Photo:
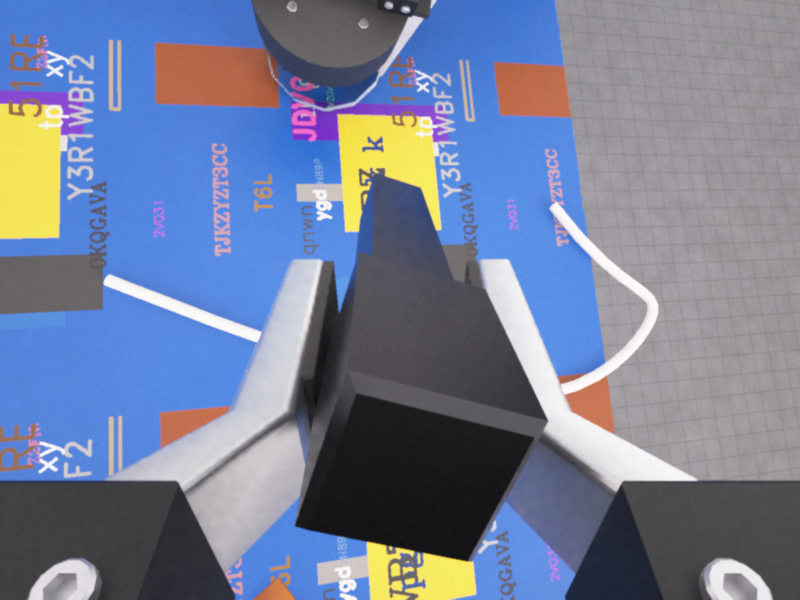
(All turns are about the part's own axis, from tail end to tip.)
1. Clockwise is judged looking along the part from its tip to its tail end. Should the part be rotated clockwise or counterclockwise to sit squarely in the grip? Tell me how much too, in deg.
clockwise, 18°
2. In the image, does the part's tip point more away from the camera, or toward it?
away
